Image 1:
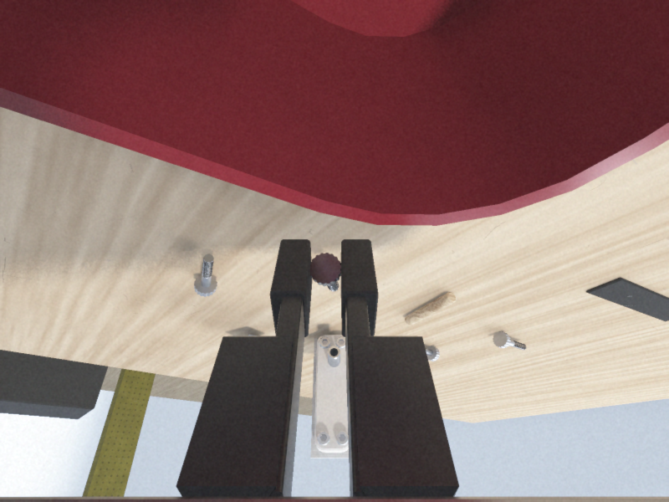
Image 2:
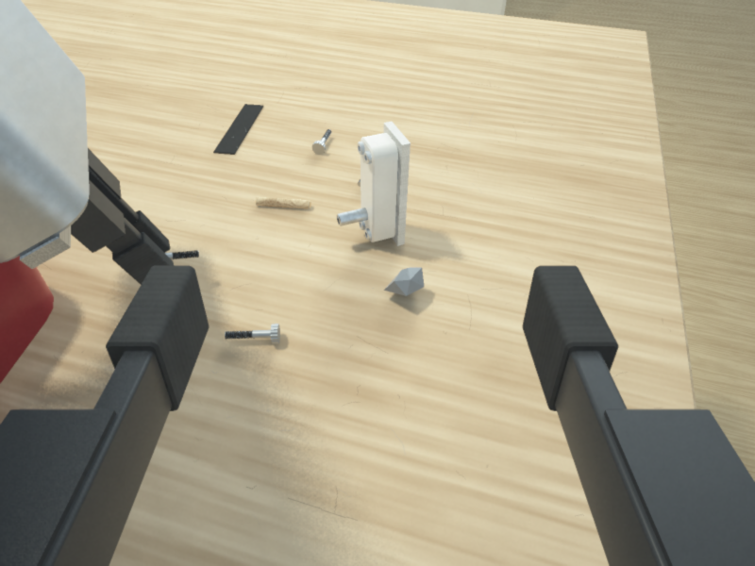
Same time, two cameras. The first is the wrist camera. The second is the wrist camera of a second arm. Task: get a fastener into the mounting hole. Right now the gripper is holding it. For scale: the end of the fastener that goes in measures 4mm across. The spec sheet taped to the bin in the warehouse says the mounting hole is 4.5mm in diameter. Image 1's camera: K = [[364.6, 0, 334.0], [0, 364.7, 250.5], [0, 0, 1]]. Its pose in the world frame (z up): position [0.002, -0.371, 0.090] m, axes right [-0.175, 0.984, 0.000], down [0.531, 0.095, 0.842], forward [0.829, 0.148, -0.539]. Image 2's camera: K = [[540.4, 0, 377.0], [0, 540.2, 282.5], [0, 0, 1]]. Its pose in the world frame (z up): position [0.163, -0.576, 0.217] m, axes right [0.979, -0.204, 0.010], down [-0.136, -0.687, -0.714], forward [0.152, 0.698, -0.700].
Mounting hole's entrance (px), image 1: (334, 352)
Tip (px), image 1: (333, 286)
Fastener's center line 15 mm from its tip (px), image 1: (329, 276)
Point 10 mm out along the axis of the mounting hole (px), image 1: (334, 346)
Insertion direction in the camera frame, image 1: [0.00, 0.54, 0.84]
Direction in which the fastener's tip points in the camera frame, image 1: [0.10, 0.30, 0.95]
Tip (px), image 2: (198, 253)
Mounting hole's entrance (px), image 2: (338, 220)
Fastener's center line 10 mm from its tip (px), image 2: (178, 255)
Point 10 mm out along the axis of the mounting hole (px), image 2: (321, 224)
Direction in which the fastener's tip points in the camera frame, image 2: [0.85, -0.12, 0.51]
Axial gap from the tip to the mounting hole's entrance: 77 mm
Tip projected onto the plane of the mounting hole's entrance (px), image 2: (338, 220)
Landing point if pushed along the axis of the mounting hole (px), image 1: (333, 351)
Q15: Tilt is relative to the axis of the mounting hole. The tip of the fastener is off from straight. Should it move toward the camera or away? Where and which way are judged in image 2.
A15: toward
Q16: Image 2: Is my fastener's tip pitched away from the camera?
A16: Yes.
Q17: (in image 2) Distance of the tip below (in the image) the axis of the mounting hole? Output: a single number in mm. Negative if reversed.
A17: 0
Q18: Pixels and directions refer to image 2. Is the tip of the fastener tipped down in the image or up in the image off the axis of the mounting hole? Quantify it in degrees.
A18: 8 degrees down
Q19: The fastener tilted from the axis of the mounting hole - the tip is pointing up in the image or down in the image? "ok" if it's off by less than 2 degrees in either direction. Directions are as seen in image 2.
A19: Down
